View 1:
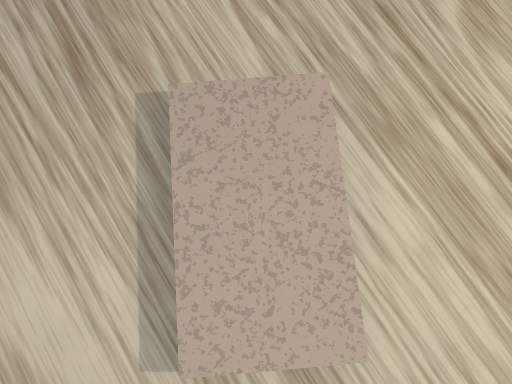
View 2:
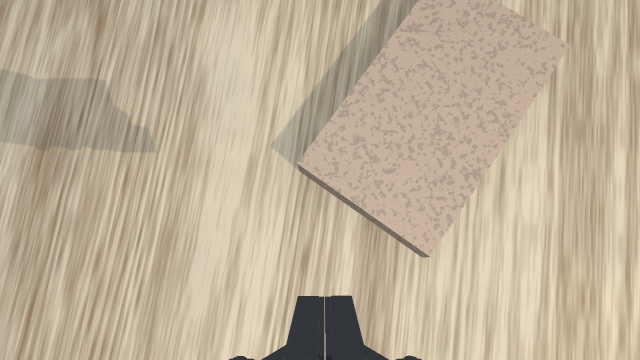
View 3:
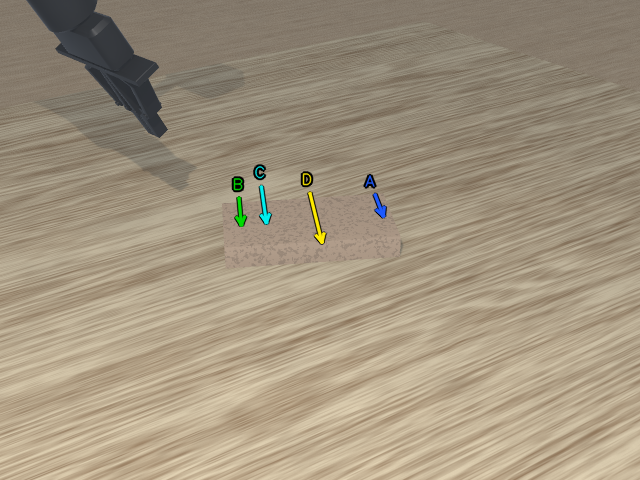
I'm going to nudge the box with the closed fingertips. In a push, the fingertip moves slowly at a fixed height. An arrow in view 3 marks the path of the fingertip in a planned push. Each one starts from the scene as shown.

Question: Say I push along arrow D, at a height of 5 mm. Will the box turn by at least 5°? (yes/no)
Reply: yes

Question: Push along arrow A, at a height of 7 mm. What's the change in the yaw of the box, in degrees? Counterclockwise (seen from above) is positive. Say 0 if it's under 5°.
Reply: -18
